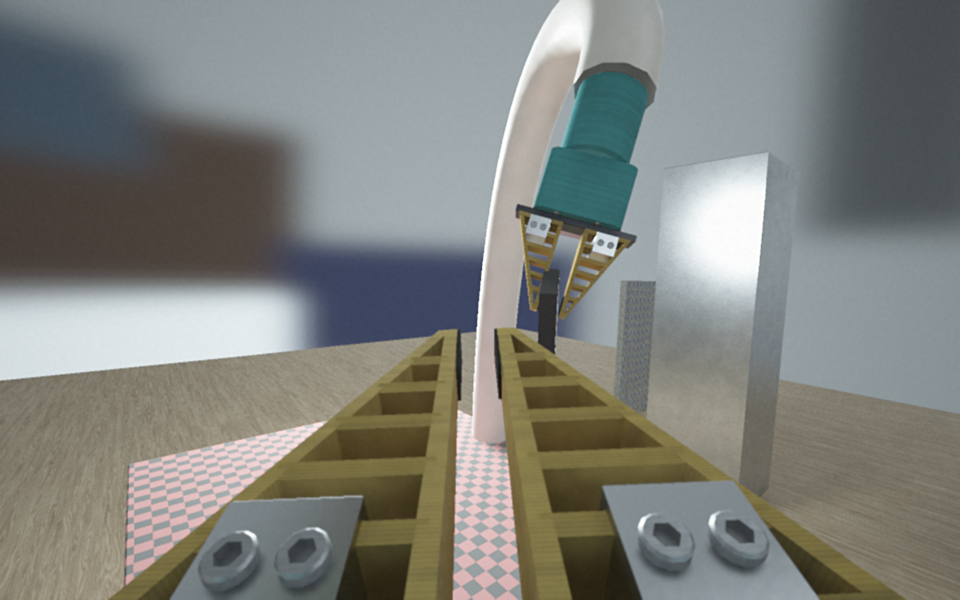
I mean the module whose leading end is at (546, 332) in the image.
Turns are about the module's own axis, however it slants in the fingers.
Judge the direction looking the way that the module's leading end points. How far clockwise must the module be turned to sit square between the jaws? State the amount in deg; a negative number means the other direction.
-14
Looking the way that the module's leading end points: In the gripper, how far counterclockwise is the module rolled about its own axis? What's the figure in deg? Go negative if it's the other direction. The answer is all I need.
-14
